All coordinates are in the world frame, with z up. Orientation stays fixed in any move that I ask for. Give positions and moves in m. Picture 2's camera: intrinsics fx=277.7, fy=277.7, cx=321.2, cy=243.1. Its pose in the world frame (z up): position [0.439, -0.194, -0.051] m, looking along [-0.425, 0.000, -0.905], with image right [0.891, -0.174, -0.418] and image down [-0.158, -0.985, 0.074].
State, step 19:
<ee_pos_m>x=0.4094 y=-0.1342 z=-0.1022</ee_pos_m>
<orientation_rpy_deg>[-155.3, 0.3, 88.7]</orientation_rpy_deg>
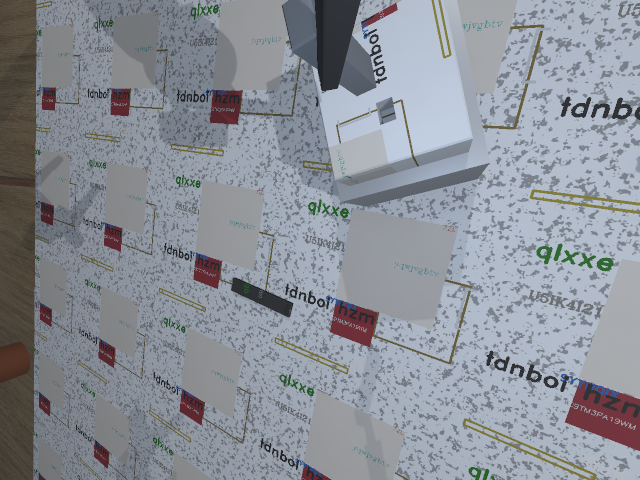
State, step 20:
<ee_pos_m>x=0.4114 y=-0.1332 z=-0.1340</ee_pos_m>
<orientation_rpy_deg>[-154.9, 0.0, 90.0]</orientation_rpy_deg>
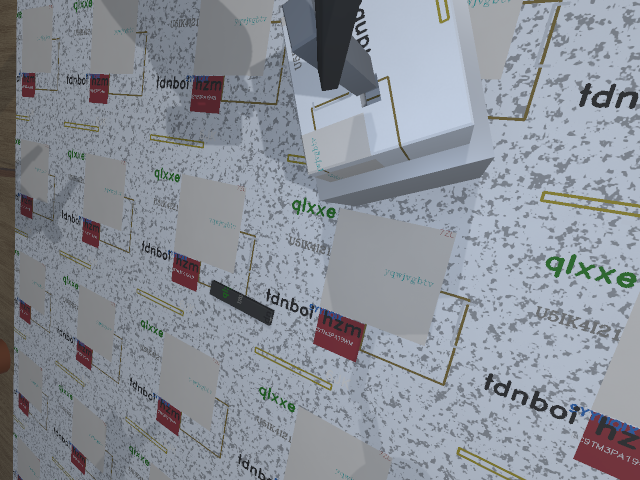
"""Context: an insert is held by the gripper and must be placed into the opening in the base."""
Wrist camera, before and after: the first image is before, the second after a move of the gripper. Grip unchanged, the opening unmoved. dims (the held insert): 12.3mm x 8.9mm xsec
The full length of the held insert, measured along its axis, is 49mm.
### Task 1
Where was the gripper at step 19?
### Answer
x=0.4094 y=-0.1342 z=-0.1022
